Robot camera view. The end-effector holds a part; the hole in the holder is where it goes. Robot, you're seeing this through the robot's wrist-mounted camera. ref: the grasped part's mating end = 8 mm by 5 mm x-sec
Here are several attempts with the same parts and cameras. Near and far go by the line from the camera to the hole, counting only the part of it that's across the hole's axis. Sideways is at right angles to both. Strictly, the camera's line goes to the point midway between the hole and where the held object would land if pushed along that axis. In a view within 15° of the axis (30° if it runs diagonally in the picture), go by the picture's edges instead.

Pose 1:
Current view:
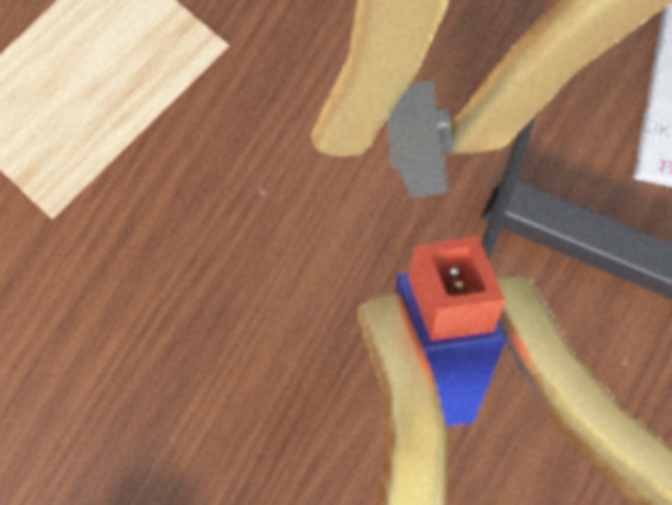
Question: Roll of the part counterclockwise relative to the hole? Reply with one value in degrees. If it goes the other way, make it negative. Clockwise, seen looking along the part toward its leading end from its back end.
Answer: -10

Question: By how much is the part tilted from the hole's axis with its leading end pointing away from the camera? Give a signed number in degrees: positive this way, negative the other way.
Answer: 28

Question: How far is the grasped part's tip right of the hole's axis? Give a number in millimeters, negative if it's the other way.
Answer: -7.1

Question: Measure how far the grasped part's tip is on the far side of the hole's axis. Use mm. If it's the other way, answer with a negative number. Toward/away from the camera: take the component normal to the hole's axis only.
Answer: 5.5

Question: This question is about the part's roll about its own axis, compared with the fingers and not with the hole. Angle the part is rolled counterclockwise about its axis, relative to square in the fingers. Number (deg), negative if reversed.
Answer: 0

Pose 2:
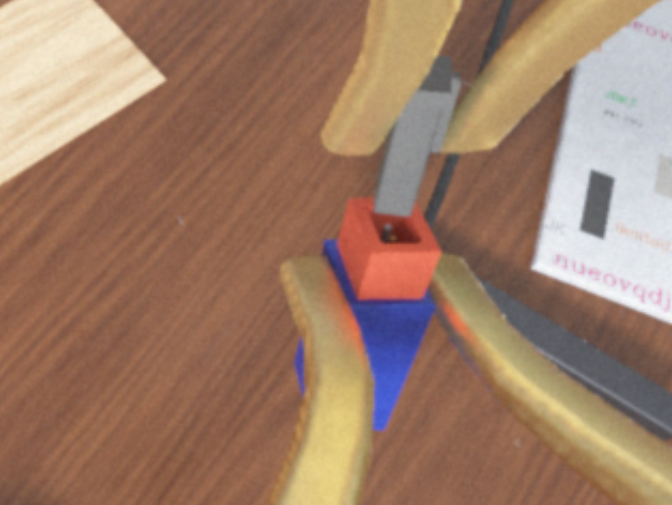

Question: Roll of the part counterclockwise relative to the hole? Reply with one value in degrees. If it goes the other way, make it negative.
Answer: -18

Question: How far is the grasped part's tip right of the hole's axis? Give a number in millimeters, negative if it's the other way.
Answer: -1.1

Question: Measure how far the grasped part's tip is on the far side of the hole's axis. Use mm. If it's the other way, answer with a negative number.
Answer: 2.4

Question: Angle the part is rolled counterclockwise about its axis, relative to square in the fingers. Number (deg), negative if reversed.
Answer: -18

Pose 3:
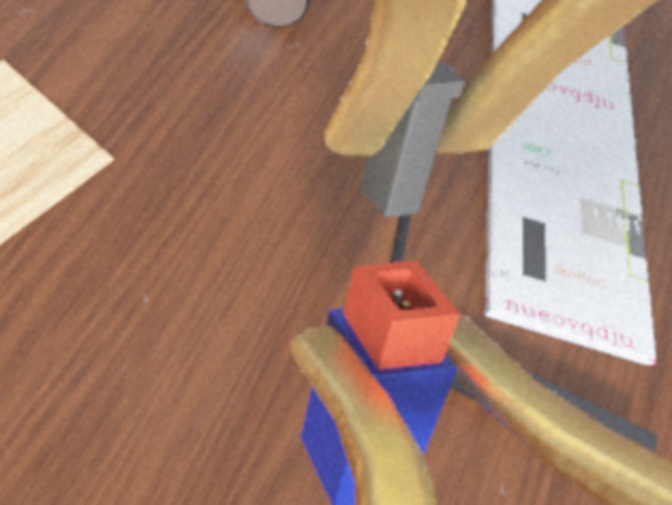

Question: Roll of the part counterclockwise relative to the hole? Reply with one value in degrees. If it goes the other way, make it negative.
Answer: 2

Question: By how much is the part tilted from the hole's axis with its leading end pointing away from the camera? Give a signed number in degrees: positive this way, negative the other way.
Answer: 0

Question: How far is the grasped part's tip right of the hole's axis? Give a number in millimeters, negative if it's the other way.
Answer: -5.2

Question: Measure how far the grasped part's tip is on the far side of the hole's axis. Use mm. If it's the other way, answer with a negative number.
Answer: 7.7

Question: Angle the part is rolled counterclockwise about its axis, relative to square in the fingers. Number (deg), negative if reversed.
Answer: 10

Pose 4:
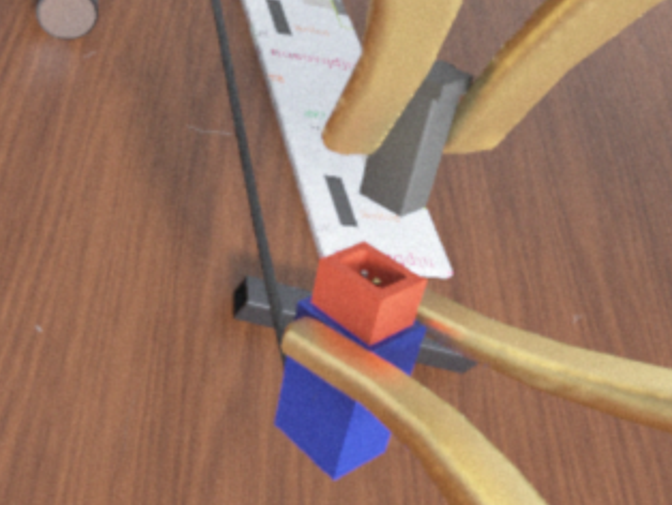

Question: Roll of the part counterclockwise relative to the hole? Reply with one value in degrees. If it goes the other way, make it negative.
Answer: 0

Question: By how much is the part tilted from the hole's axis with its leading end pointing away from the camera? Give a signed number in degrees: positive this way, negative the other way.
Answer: 0

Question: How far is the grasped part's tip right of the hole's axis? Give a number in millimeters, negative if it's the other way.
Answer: 0.1

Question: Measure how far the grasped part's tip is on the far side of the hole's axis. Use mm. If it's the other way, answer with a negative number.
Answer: -0.2

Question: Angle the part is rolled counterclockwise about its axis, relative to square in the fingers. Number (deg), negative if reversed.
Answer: 30

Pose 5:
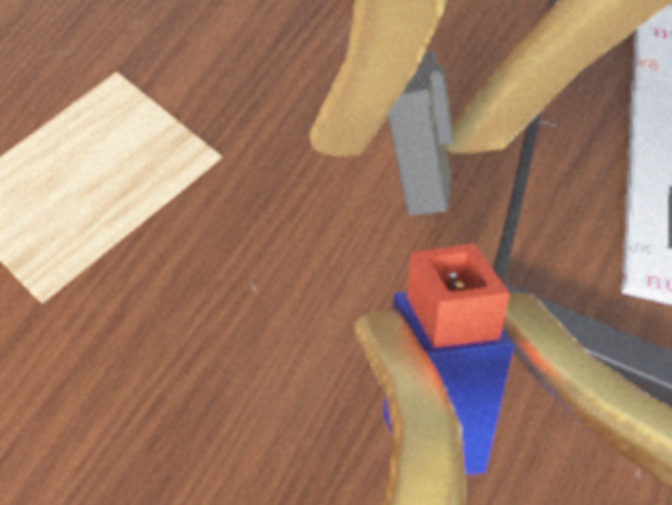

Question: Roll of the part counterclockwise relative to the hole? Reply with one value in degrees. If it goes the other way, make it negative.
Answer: -23

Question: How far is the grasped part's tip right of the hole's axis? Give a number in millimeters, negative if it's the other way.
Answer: -4.8

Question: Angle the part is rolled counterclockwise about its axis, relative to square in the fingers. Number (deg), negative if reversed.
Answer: -23

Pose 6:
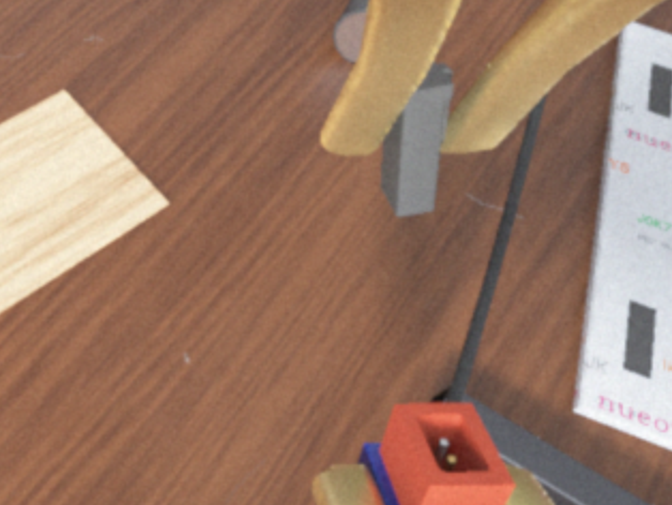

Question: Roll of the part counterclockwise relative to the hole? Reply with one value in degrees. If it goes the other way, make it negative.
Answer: 0

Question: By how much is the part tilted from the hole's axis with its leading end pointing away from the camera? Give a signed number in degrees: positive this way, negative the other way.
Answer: 7

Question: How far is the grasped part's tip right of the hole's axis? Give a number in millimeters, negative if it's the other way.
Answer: -13.9

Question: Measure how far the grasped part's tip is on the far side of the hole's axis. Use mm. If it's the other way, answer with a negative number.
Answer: 30.8

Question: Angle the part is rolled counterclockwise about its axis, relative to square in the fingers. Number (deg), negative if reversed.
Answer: 0

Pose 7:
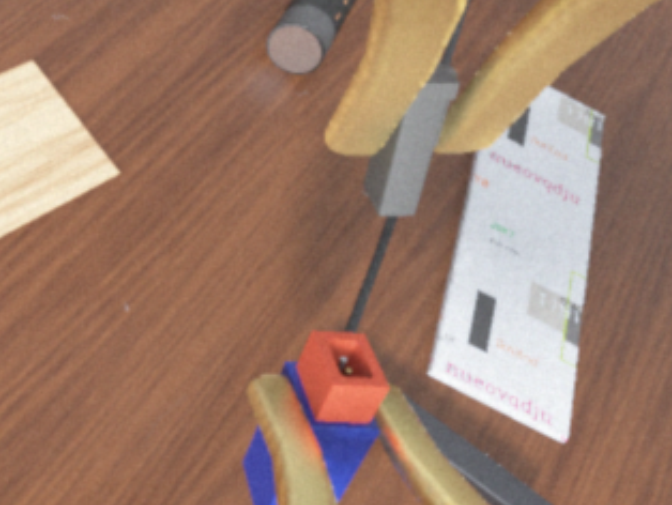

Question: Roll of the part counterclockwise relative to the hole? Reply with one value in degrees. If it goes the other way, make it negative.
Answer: -3

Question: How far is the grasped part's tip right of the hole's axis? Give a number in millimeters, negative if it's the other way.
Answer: -4.8

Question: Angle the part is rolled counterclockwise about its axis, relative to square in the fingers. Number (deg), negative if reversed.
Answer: 0

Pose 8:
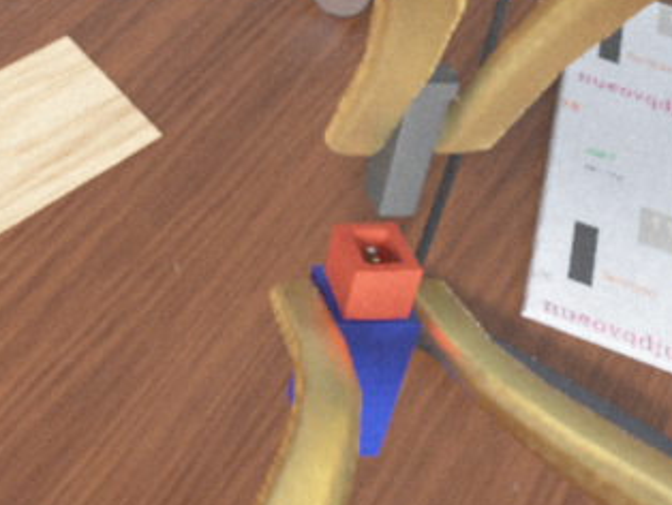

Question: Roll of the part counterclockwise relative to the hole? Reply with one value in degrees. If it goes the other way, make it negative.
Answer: 0

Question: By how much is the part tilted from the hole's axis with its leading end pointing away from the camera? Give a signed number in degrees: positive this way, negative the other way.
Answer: 0

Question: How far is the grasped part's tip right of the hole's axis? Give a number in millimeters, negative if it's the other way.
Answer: 0.0

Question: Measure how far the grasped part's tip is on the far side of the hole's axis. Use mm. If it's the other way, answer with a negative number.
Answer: 0.0

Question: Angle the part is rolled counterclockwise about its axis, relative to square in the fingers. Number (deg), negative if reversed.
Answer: 0
